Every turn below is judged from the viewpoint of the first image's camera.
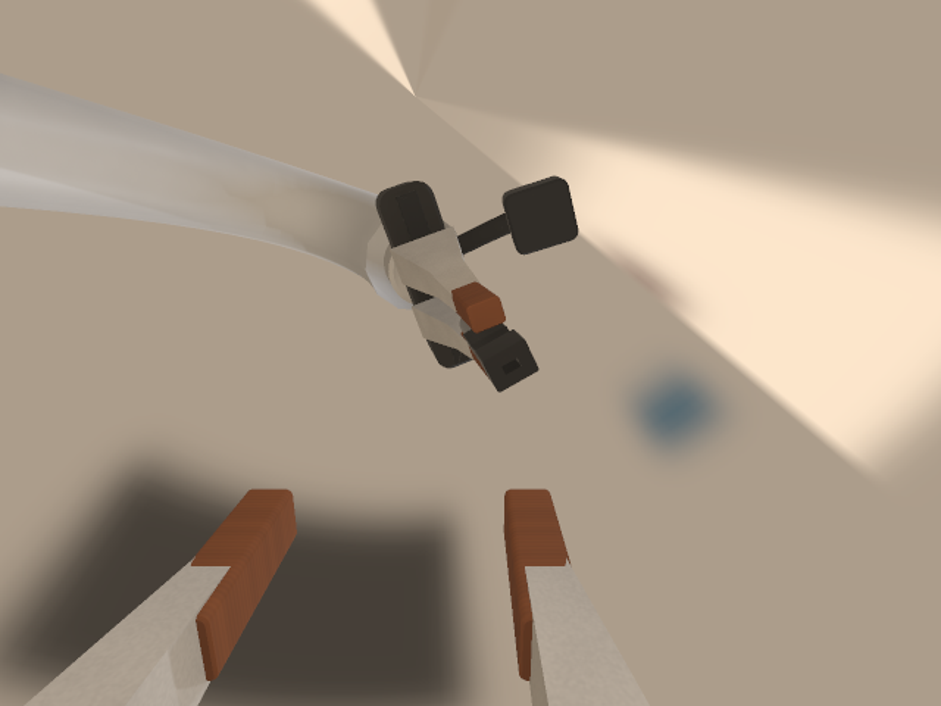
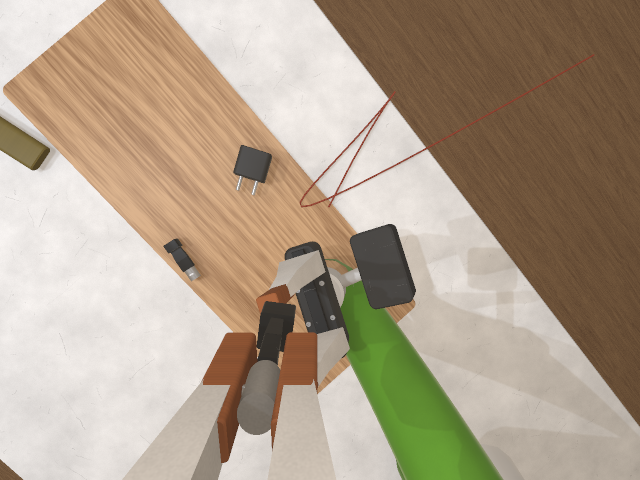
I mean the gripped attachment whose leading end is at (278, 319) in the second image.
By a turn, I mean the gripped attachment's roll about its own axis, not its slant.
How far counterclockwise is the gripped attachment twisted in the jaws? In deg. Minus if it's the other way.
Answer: 9
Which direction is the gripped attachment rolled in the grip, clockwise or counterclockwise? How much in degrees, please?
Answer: 9° counterclockwise
